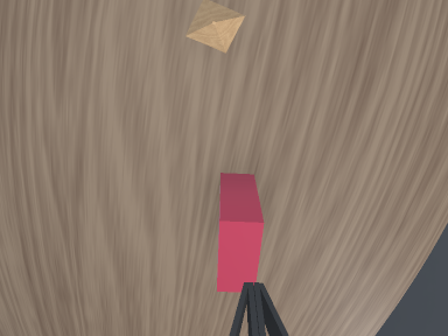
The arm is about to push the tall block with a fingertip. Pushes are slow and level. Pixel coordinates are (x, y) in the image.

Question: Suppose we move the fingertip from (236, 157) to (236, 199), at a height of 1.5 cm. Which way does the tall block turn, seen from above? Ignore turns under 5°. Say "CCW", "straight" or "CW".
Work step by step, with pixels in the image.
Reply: In the image, it goes mostly down.
The center of mass is at (236, 228). Projected to the push's height, it's at (235, 213).
The push's line passes through the center of mass.
Pushing down, through the center of mass, slides it with almost no turn.
Answer: straight
